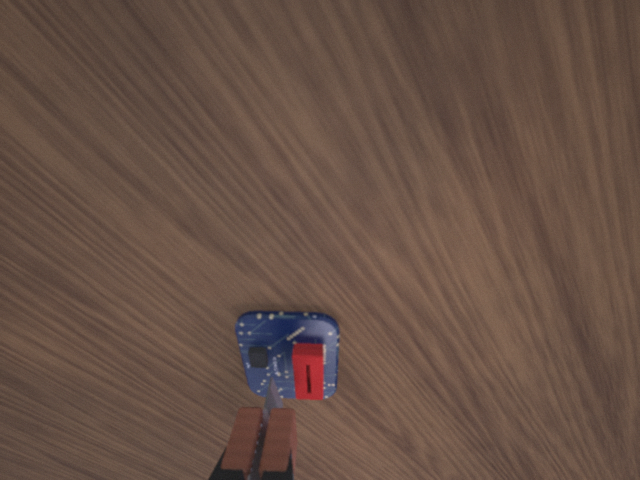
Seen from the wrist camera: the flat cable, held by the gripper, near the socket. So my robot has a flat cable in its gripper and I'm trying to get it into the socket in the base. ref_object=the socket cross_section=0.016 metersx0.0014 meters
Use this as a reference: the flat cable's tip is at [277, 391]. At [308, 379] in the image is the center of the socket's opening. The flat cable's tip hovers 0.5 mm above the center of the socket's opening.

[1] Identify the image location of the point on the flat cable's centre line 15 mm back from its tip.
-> [267, 439]
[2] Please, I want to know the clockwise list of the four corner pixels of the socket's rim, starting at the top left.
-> [305, 365], [309, 365], [311, 393], [307, 393]
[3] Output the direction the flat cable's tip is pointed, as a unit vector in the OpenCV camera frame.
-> [0.03, -0.43, 0.90]
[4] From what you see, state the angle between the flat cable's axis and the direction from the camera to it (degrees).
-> 58.1
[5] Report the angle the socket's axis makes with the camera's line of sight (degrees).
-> 58.1
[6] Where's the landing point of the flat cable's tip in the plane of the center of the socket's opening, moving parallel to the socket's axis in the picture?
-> [277, 389]
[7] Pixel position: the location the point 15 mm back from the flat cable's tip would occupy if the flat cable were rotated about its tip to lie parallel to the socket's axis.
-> [267, 440]
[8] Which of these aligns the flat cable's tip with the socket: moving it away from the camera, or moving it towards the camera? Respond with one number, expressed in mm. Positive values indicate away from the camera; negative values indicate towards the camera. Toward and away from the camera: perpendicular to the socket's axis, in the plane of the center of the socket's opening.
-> -8.0
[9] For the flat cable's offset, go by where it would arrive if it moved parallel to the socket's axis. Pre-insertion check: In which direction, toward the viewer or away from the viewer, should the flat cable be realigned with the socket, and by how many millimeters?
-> Toward the viewer, 8.0 mm
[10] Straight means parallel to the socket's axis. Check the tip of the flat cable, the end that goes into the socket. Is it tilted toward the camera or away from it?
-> Away from it
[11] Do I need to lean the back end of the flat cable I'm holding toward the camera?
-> No.
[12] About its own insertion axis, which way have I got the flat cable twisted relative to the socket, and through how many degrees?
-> Counterclockwise, through 9.8 degrees.
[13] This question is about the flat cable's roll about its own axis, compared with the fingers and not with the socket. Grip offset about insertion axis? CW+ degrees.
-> -9.8°
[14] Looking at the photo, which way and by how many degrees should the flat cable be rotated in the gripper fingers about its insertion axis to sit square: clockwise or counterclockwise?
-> clockwise, 9.8°
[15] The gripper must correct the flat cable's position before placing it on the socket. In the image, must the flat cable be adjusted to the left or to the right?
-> To the right
